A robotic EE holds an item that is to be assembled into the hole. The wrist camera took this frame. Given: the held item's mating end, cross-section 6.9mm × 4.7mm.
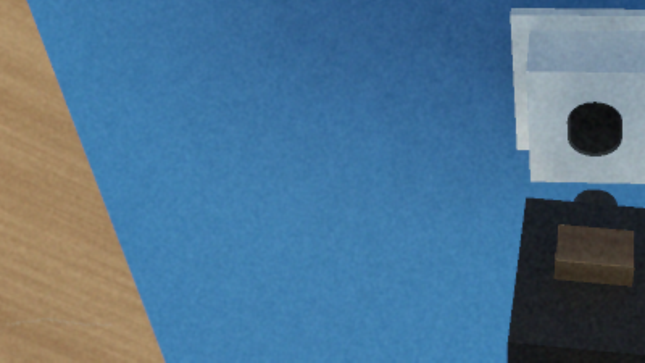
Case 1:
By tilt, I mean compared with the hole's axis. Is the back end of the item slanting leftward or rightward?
It slants leftward.
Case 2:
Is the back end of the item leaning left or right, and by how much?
Left, 2°
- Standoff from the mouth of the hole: 6.4 mm
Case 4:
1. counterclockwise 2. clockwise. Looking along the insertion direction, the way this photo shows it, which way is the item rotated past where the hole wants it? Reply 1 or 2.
2
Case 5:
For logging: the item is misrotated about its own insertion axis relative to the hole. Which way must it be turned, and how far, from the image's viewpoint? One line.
counterclockwise 3 degrees
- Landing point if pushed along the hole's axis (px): [595, 163]
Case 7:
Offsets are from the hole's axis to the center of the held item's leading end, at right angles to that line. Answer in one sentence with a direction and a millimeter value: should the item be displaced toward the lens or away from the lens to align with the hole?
It should be displaced 5.1 mm toward the lens.
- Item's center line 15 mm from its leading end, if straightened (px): [594, 343]
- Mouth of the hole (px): [594, 129]
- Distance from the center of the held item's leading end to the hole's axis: 5.1 mm
